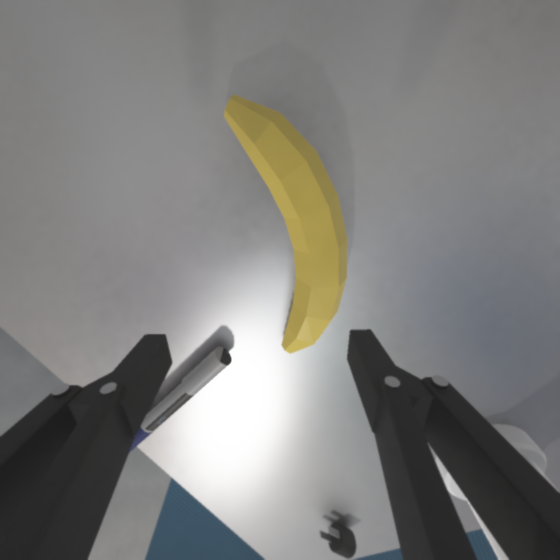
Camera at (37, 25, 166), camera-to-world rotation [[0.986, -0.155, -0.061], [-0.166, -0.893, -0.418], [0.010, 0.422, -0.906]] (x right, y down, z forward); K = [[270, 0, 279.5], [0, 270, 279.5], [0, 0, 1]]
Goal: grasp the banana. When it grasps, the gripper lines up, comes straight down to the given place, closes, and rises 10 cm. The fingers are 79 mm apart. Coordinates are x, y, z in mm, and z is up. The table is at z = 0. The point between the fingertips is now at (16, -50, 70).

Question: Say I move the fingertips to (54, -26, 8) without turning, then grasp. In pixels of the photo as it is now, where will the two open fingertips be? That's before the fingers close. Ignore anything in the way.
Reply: (252, 242) and (383, 239)

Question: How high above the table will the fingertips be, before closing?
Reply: 8 mm

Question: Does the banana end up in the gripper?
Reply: Yes

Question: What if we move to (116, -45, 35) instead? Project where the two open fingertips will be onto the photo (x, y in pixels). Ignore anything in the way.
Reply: (370, 271) and (519, 268)

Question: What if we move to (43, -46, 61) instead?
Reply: (229, 321) and (400, 317)

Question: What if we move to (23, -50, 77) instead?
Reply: (178, 357) and (367, 353)
